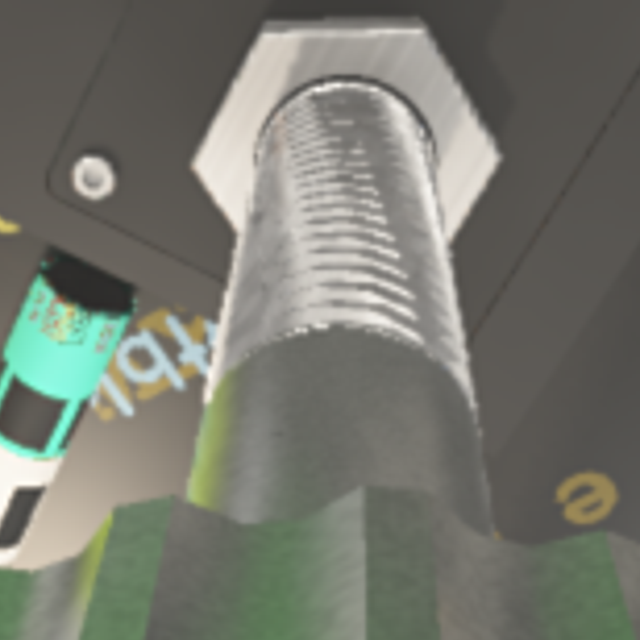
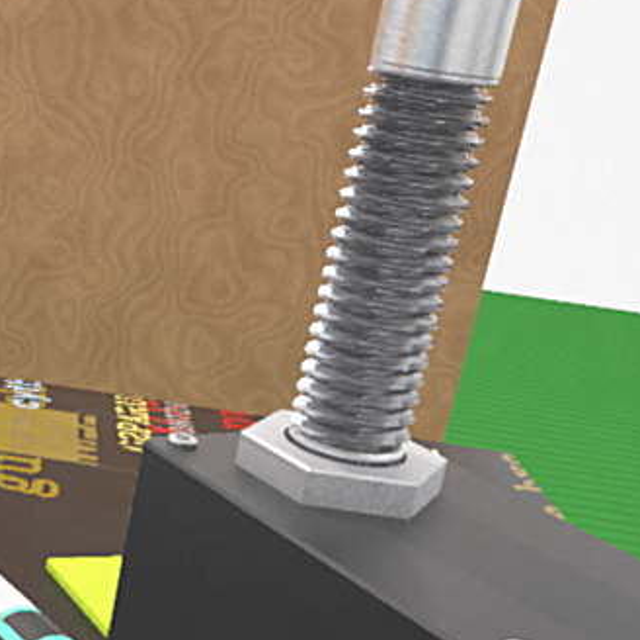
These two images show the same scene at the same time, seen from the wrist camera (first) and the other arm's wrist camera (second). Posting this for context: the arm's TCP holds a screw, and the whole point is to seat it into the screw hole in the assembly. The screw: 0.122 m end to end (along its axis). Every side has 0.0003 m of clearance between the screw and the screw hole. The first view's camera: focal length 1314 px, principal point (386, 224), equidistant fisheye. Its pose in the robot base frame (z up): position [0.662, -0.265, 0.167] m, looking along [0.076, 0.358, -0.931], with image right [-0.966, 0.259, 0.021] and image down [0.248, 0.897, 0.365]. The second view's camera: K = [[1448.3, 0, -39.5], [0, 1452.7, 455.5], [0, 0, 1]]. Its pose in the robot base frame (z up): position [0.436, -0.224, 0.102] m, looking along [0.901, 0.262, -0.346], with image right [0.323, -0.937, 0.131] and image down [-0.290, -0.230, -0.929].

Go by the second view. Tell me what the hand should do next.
It's lined up and straight, so push it straight in.
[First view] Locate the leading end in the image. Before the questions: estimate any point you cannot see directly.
(345, 163)
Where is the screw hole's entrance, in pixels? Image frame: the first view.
(345, 163)
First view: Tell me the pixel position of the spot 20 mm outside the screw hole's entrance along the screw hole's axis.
(344, 229)
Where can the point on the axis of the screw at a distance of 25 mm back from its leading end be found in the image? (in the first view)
(343, 249)
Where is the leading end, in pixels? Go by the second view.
(345, 443)
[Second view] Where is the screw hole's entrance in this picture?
(344, 444)
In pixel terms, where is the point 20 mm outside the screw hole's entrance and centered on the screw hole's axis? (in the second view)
(372, 329)
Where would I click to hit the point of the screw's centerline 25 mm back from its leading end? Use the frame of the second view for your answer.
(379, 299)
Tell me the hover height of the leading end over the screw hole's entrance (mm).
0.2 mm
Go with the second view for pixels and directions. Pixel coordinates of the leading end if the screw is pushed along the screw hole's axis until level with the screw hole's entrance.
(345, 444)
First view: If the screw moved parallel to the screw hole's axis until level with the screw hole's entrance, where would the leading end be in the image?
(345, 163)
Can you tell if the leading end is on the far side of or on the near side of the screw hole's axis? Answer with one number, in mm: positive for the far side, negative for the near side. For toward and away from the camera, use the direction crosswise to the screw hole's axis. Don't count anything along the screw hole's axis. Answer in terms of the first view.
0.0
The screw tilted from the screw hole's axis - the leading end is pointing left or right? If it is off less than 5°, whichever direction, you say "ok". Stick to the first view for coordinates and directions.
ok
